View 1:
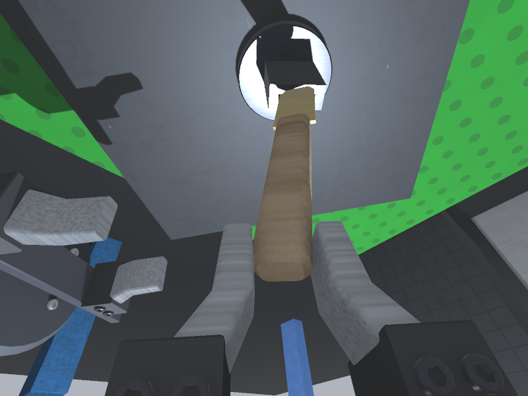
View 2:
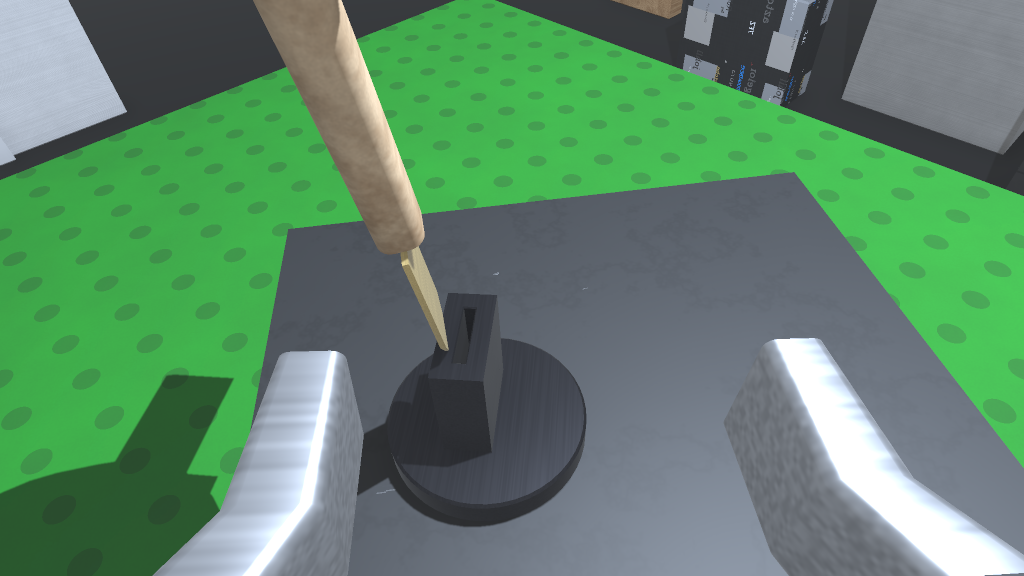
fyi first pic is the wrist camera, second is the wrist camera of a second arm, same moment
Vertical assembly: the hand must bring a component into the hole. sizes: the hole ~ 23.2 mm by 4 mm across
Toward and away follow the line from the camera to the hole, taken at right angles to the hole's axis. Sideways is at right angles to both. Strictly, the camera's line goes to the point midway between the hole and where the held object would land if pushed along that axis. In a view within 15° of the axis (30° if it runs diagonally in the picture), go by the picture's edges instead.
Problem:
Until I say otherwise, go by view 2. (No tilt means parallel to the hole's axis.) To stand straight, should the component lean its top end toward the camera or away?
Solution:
away

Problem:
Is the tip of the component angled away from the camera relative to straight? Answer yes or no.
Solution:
yes

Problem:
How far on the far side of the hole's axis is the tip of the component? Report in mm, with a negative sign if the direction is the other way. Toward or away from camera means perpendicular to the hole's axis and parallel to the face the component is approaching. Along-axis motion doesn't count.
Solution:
1.2

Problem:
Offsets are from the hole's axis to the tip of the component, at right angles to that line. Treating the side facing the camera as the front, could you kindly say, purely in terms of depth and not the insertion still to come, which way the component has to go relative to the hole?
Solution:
Toward the front

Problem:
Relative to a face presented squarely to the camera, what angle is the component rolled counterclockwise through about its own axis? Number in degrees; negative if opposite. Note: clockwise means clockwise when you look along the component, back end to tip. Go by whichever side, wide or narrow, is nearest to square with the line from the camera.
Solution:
-12

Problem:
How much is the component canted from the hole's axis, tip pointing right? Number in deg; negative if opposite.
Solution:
7

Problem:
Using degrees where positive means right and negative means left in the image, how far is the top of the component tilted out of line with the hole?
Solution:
-7°

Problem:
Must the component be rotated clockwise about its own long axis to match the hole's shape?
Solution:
yes

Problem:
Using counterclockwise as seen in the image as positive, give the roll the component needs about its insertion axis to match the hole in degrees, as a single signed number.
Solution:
-16

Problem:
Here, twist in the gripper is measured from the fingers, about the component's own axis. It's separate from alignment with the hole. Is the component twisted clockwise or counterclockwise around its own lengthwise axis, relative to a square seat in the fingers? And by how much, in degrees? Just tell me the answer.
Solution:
counterclockwise, 16°

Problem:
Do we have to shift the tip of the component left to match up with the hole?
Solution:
no
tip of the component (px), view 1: [297, 89]
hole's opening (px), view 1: [296, 97]
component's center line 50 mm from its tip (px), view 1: [294, 124]
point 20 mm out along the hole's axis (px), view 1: [301, 112]
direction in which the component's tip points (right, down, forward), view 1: [0.13, -0.65, 0.75]
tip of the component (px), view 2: [444, 331]
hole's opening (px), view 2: [464, 334]
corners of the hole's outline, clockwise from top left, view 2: [463, 307], [475, 308], [465, 363], [452, 362]
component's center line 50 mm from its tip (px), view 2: [402, 235]
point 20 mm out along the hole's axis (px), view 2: [458, 290]
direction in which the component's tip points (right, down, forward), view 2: [0.13, 0.55, 0.83]
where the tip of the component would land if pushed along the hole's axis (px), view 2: [444, 334]
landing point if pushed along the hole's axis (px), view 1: [297, 88]
